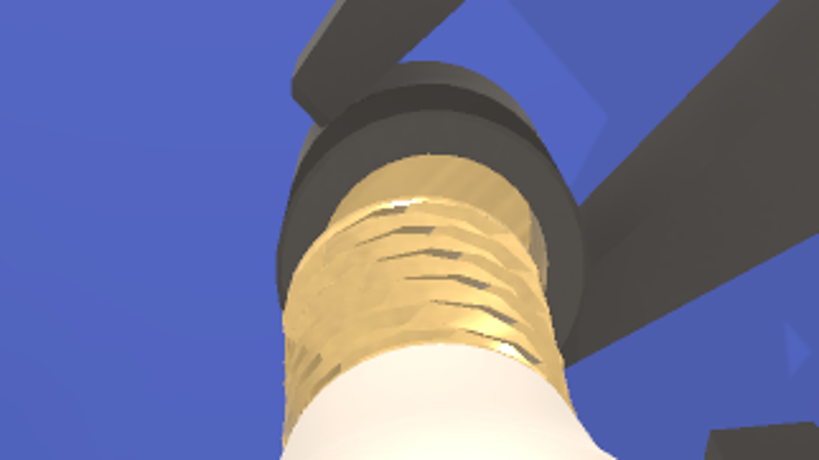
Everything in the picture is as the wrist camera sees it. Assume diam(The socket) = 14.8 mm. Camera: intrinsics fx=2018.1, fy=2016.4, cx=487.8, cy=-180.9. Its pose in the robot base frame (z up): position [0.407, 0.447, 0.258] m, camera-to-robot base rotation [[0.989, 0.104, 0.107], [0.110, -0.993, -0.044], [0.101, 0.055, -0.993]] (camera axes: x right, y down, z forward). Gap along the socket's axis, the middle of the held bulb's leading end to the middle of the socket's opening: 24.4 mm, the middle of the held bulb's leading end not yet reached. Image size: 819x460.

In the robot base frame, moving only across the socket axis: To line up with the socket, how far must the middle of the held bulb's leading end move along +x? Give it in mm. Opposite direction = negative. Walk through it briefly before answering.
Move right ≈ 1.7 mm, along [0.99, 0.11, 0.05]
Move down in the image ≈ 3.2 mm, along [0.10, -0.99, 0.07]
x: 1.7 × 0.99 + 3.2 × 0.1 = 2.0 mm
Answer: 2.0
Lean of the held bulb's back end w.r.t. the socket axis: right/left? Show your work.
Leading end at (414, 305)
10 mm back along its center line: (427, 421)
If it were straight, that would be at (418, 353)
The difference has a component of 9.6 px right
At about 20.99 px/mm, that's 9.6 / 20.99 = 0.5 mm
Its back end leans asin(0.5 / 10) = 3° that way, so its leading end points left
Answer: Right
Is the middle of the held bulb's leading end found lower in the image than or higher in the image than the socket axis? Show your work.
Leading end at (414, 305), socket at (433, 268)
Gap along the axis ≈ 24.4 mm
Pushed straight in, it lands at (407, 219)
Its miss has a component of 49.8 px up in the image
Scale that way ≈ 15.52 px/mm
Offset = 49.8 / 15.52 = 3.2 mm
Answer: Higher
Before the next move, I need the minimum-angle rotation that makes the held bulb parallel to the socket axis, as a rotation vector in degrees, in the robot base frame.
[-20, -5, -1]
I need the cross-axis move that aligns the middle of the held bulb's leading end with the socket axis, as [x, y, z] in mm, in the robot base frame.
[2.0, -3.0, 0.3]
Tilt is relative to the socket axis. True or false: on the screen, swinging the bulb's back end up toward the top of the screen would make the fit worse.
False
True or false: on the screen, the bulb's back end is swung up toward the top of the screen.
False
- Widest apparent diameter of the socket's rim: 230 px
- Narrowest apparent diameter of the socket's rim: 226 px
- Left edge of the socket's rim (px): (318, 270)
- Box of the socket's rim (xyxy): [319, 155, 546, 382]
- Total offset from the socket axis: 3.6 mm
